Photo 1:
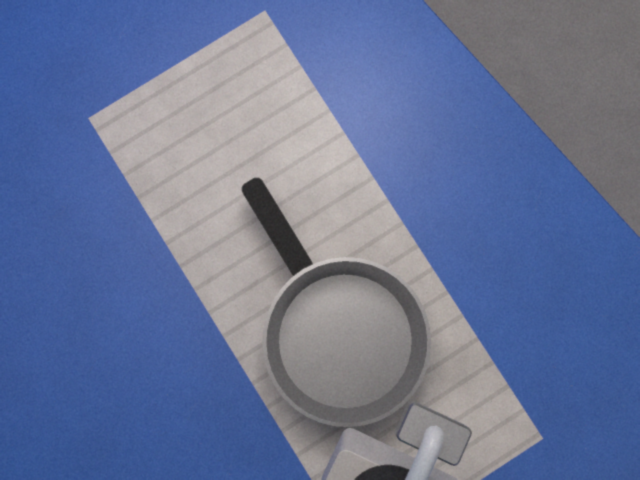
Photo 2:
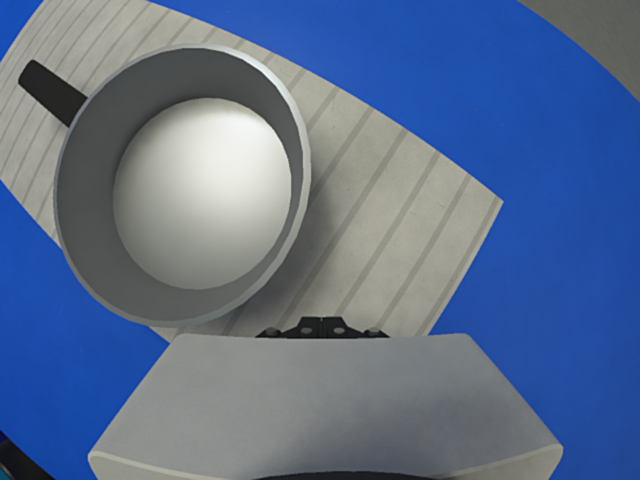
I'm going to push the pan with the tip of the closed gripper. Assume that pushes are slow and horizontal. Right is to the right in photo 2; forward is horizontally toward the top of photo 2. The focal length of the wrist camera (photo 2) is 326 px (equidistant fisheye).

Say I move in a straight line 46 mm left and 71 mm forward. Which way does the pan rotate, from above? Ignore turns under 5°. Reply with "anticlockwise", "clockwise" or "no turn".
anticlockwise
